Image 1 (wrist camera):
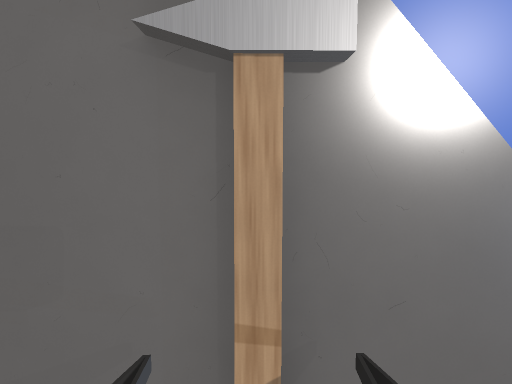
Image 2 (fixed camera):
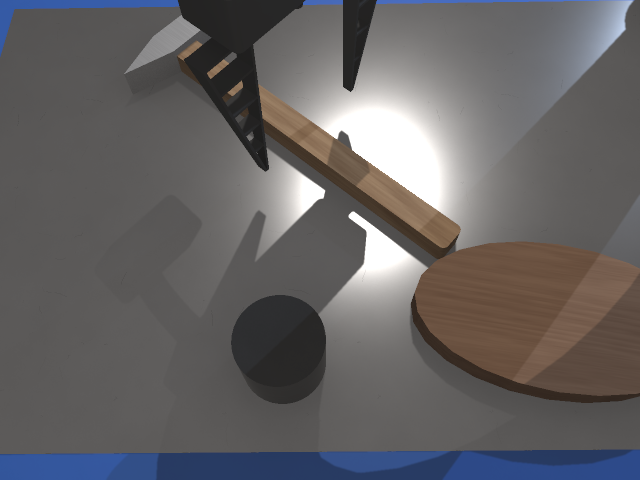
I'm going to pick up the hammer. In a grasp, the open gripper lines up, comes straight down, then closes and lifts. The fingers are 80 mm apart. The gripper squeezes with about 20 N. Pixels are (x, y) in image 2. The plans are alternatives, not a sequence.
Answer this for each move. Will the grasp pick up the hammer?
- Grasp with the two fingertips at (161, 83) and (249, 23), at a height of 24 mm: No
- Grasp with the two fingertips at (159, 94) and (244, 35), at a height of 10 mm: Yes
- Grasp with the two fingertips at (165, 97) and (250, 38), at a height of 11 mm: Yes
